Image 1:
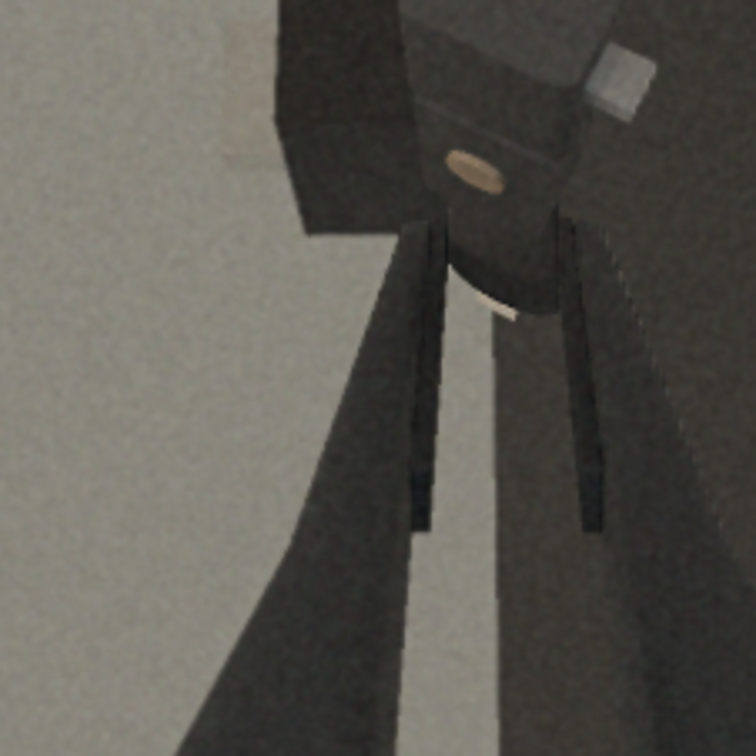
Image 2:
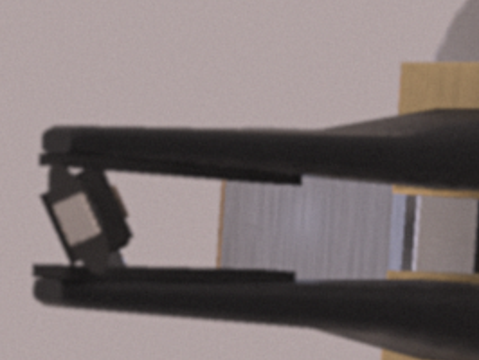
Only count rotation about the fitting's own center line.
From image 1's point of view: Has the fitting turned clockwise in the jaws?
yes
